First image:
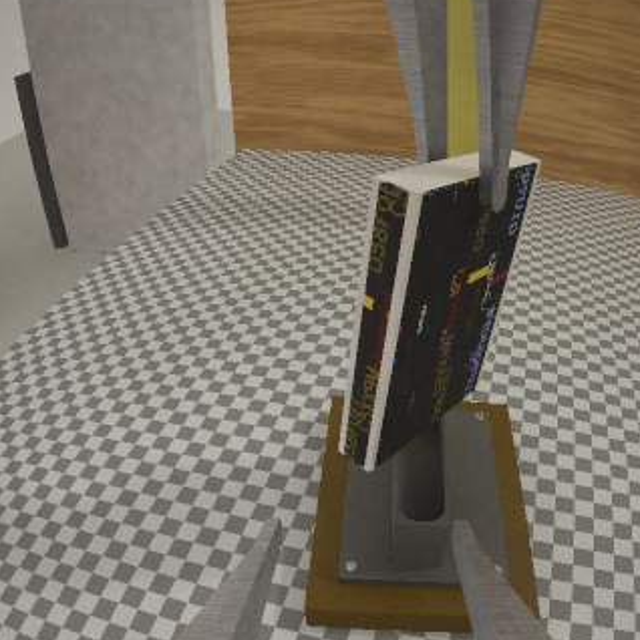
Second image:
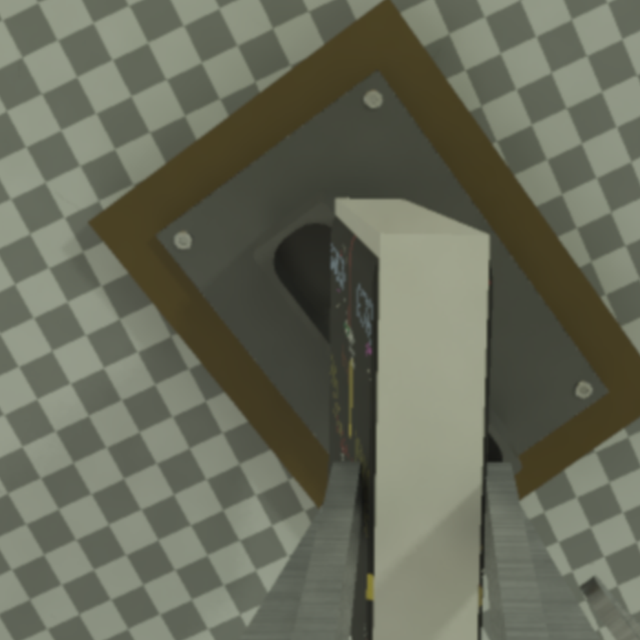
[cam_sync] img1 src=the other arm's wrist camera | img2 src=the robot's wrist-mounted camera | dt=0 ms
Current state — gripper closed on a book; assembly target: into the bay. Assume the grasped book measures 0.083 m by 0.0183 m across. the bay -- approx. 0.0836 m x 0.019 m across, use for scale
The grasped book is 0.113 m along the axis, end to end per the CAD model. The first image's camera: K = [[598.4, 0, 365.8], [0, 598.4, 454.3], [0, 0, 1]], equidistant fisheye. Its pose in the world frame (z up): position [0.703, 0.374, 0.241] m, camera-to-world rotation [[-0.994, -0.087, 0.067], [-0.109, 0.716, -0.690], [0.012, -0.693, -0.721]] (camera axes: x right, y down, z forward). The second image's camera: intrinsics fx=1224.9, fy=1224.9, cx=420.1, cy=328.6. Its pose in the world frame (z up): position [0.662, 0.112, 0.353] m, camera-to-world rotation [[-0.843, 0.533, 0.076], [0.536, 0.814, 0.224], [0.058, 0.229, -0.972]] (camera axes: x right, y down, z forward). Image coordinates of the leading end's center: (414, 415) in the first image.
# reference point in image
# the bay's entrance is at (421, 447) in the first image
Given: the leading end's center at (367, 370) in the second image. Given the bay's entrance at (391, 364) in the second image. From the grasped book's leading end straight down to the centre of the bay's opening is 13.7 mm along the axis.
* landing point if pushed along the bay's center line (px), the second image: (366, 356)

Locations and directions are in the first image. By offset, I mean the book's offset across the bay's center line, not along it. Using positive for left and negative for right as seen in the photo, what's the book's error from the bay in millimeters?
+4 mm
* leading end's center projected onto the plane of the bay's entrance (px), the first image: (412, 438)
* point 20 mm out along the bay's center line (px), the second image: (393, 385)

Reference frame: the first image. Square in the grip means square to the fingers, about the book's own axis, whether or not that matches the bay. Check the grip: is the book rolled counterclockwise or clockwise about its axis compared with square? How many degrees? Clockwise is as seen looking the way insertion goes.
0.8° clockwise
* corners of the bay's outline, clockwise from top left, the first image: (400, 386), (438, 388), (445, 522), (398, 520)

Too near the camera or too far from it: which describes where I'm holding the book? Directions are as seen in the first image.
Too far from it.

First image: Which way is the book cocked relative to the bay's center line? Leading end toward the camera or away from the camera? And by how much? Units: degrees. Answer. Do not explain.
1.8° toward

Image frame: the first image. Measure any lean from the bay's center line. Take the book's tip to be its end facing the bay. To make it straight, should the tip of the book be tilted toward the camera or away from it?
The tip should be tilted 1.8° away from the camera.

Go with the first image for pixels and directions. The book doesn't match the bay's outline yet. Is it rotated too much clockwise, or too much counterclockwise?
It's rotated too much clockwise.
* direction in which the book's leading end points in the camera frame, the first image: [-0.12, 0.70, 0.70]
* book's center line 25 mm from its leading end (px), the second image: (376, 391)
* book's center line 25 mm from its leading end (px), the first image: (424, 370)

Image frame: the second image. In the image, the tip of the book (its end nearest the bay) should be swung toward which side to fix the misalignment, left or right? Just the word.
right

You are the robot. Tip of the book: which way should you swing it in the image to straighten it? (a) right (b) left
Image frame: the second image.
a
